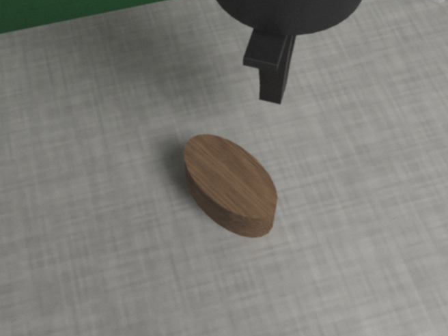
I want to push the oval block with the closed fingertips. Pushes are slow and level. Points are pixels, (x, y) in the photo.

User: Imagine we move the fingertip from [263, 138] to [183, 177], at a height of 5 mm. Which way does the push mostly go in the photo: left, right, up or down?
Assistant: left

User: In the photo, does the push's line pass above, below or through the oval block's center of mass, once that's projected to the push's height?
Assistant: Above it

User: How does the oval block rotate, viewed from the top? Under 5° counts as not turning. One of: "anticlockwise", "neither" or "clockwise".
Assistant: anticlockwise
